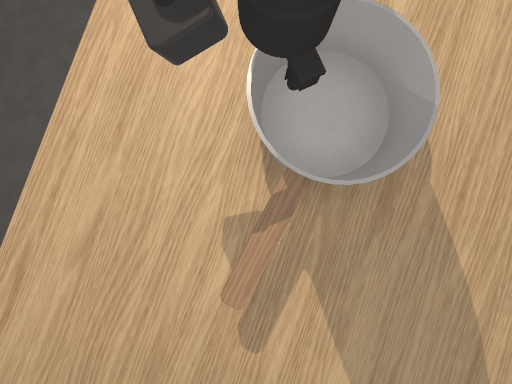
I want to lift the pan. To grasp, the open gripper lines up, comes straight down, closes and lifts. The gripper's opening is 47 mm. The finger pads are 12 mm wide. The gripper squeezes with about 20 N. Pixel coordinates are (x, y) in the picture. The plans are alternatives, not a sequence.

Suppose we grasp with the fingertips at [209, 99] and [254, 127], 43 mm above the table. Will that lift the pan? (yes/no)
no

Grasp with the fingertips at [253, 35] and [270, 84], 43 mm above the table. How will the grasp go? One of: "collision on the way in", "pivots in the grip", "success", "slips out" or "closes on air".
pivots in the grip
